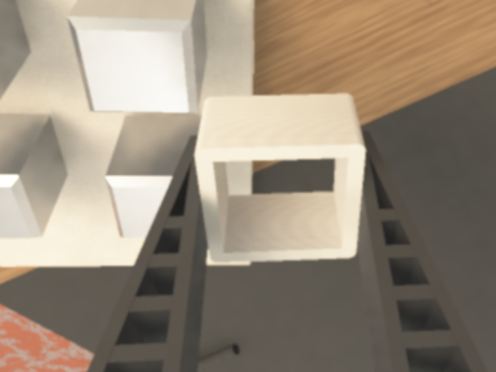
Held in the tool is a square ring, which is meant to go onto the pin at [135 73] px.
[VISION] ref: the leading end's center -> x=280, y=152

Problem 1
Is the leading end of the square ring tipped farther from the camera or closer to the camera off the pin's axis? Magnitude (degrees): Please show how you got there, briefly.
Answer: Leading end at x=280, y=152
10 mm back along its center line: x=281, y=181
If it were straight, that would be at x=281, y=183
The difference has a component of 2.2 px closer to the camera
At about 3.23 px/mm, that's 2.2 / 3.23 = 0.7 mm
Its tail end leans asin(0.7 / 10) = 4° that way, so its leading end points farther from the camera
Answer: farther, 4°
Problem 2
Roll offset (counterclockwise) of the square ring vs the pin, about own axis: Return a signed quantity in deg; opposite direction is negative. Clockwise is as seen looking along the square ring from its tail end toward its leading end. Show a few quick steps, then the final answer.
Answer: Across its leading end, its midline runs from x=211, y=154 to x=349, y=150
Matched to the pin, that would run from x=210, y=151 to x=349, y=153
So it's rolled about 3° counterclockwise
Answer: 3
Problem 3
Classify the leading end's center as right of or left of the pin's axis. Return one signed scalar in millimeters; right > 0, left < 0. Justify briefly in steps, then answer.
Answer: Leading end at x=280, y=152, pin at x=135, y=73
Gap along the axis ≈ 8.1 mm
Pushed straight on, it lands at x=279, y=130
Its miss has a component of 149.8 px right
Scale that way ≈ 4.31 px/mm
Offset = 149.8 / 4.31 = 34.8 mm
Answer: 34.8
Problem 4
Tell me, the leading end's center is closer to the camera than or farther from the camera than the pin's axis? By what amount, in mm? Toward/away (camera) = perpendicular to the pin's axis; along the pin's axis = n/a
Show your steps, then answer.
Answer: Leading end at x=280, y=152, pin at x=135, y=73
Gap along the axis ≈ 8.1 mm
Pushed straight on, it lands at x=279, y=130
Its miss has a component of 37.6 px farther from the camera
Scale that way ≈ 3.33 px/mm
Offset = 37.6 / 3.33 = 11.3 mm
Answer: farther, 11.3 mm
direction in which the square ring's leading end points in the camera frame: [-0.05, -0.57, 0.82]
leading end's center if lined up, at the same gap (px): x=128, y=95
